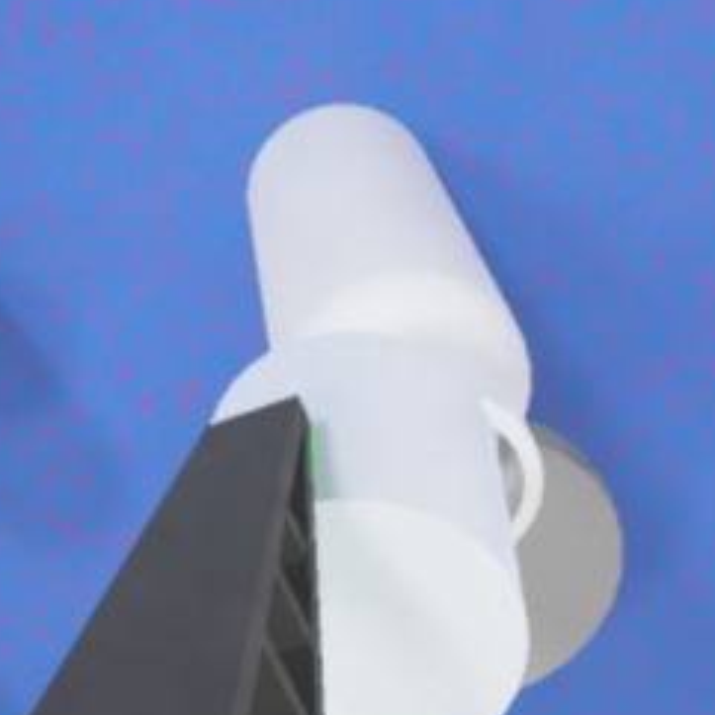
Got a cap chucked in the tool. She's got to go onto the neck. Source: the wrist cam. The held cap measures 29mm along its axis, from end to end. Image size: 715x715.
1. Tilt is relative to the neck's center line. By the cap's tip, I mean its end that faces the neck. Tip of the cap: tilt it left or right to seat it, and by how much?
Left by 6°

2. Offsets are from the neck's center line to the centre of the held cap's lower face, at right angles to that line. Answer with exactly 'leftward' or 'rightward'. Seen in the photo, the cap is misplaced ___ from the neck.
leftward

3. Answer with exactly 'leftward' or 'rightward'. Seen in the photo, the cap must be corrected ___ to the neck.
rightward

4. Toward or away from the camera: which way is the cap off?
Toward the camera

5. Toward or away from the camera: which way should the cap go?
Away from the camera
